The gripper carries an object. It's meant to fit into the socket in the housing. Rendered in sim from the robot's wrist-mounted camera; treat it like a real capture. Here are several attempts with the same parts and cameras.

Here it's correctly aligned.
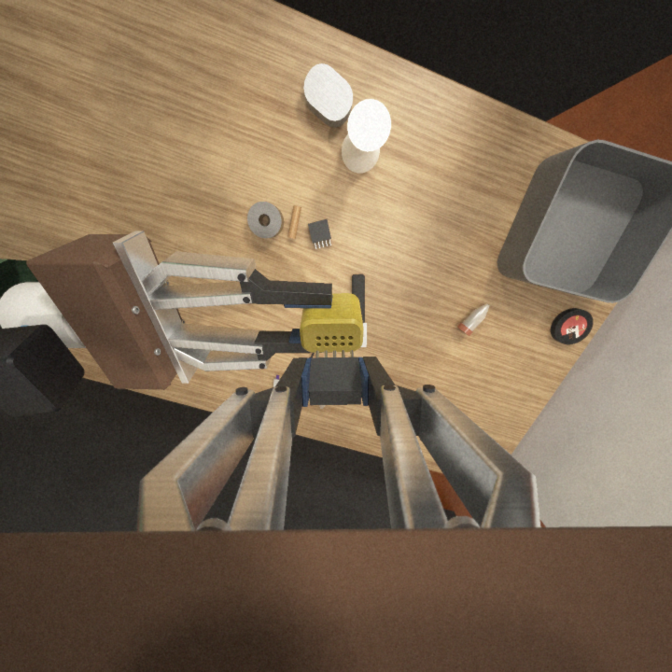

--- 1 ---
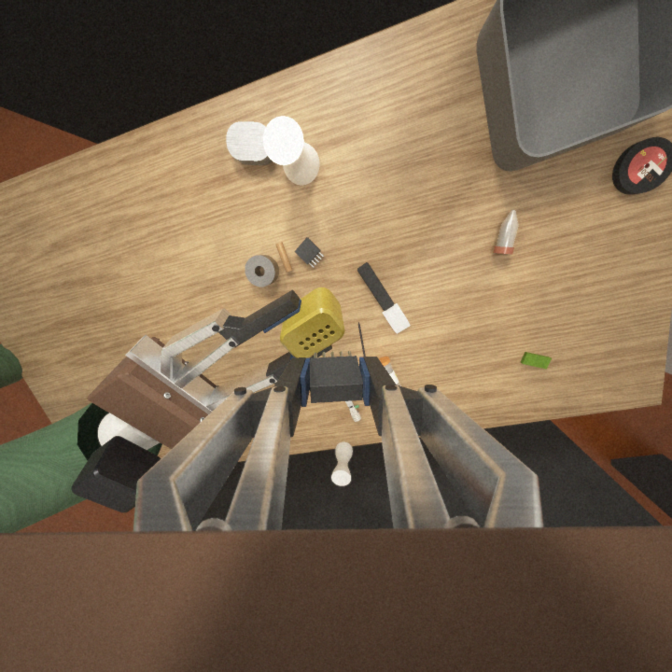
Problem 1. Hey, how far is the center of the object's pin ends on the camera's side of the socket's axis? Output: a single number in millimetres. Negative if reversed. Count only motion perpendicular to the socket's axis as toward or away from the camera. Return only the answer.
-4.9
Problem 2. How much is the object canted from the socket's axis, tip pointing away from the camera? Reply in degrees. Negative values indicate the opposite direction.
2.6
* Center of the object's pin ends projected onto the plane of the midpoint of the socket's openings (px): (331, 343)

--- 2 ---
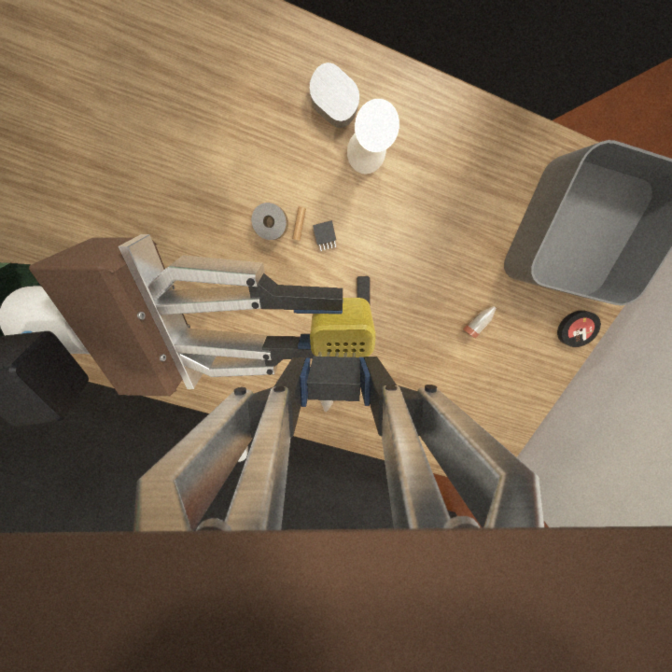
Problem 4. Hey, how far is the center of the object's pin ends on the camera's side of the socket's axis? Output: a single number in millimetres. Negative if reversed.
-1.5
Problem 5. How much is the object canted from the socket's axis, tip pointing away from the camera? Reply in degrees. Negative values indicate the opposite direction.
9.5
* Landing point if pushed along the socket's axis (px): (336, 350)

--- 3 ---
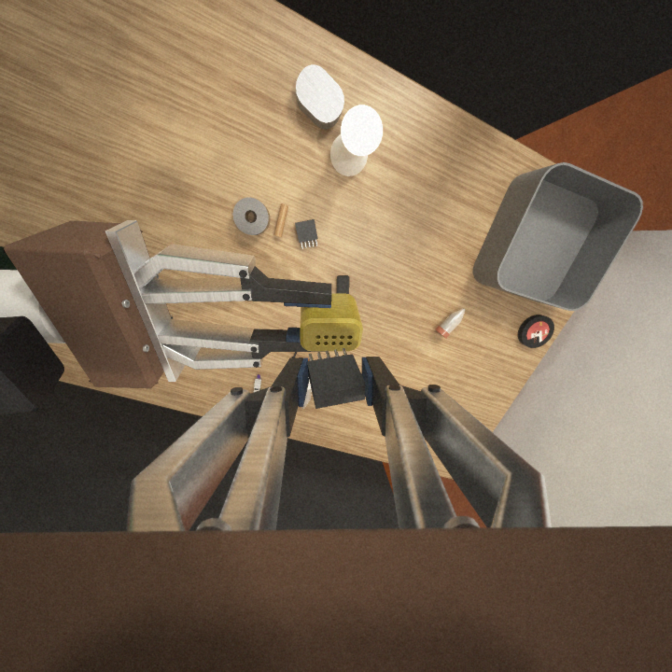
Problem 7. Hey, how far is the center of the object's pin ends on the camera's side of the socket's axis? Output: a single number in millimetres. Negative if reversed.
1.7
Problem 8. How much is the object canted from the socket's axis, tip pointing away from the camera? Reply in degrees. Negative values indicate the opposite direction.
-0.7
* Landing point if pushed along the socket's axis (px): (325, 339)

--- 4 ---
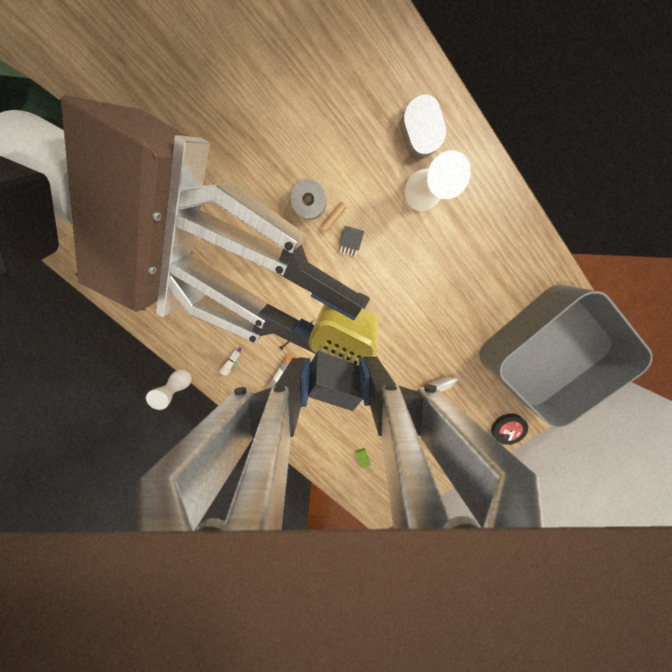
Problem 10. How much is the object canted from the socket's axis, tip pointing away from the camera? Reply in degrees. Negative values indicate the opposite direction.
-1.7
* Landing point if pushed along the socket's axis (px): (335, 351)

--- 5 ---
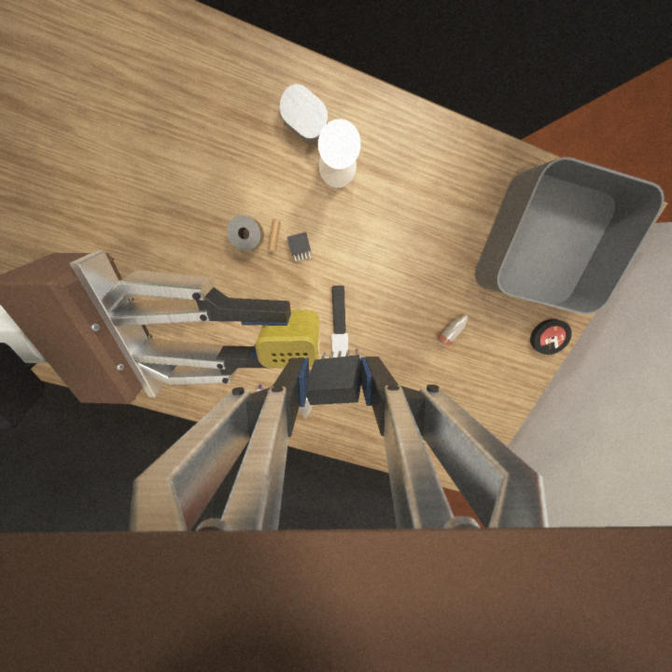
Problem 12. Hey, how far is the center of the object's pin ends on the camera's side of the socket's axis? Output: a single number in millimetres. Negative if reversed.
13.4
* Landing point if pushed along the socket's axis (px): (341, 345)
